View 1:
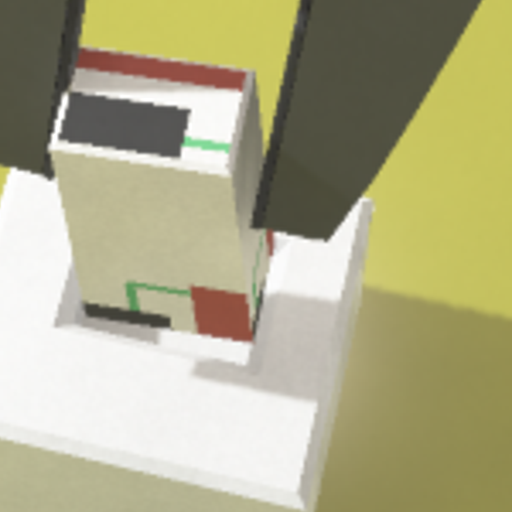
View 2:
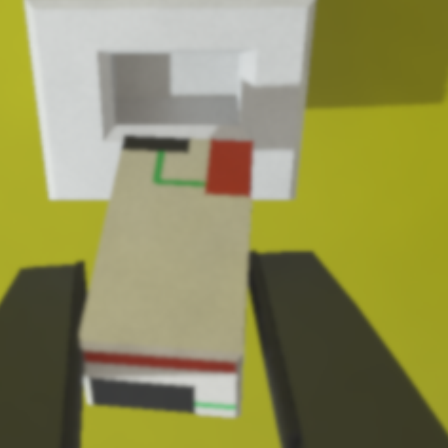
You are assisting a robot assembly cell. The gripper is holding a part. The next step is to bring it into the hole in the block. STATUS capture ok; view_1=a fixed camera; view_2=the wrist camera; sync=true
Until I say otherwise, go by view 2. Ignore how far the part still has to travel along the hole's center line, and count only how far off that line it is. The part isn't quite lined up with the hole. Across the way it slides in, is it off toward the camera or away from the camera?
away
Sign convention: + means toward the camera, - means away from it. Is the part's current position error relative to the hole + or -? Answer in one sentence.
The error is -.
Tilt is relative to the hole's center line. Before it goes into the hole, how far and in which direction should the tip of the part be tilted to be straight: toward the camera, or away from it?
2.0° away from the camera
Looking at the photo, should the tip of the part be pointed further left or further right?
It should be pointed further left.
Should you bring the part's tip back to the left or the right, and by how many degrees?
The left, 5.7°
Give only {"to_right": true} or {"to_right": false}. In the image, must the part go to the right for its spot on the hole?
{"to_right": false}
